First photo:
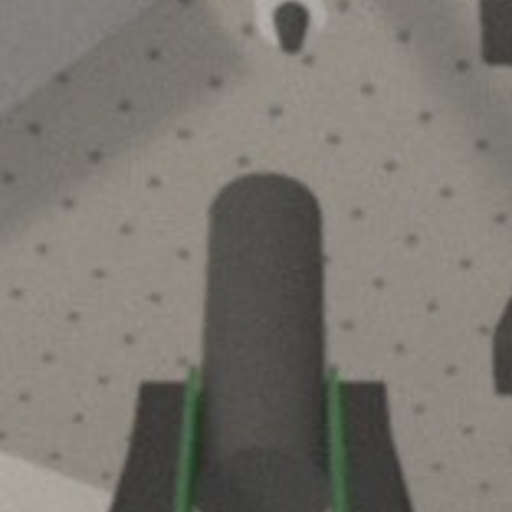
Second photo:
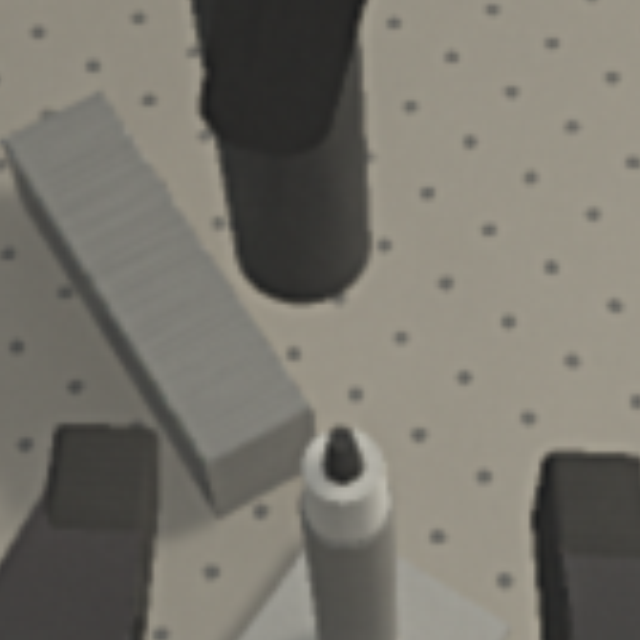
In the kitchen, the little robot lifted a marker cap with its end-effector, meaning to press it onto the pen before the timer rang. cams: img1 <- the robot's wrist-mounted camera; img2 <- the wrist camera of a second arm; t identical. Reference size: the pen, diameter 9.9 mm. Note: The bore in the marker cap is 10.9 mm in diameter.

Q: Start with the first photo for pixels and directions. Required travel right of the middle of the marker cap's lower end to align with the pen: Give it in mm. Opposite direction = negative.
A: 3.0
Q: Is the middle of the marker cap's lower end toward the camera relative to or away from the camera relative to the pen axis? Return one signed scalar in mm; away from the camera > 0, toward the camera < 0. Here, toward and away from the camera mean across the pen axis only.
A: 2.6
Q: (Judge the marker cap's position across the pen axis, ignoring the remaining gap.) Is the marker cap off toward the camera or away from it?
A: away
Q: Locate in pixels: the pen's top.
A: [291, 44]
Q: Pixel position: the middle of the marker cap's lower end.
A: [265, 217]
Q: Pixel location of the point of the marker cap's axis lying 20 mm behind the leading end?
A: [264, 330]
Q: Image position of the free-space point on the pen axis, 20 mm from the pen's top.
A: [292, 132]
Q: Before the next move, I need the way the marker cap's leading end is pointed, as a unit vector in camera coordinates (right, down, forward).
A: [0.00, -0.68, 0.74]
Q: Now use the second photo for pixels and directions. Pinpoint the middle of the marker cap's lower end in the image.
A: [303, 246]
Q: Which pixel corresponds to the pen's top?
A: [340, 438]
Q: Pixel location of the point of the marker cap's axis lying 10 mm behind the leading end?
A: [296, 185]
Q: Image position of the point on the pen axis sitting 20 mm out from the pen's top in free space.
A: [333, 347]
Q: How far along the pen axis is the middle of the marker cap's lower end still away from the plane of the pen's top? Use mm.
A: 33.3 mm
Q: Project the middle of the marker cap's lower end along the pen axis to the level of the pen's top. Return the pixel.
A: [320, 410]
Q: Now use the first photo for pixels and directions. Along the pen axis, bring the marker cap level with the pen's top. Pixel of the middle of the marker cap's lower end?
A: [267, 63]
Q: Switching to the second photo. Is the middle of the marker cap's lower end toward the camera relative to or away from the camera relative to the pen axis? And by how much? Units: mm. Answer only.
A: 3.5 mm away
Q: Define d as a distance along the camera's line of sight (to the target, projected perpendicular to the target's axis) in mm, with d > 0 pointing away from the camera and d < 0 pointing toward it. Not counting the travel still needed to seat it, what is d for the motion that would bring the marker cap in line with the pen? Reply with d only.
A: -3.5
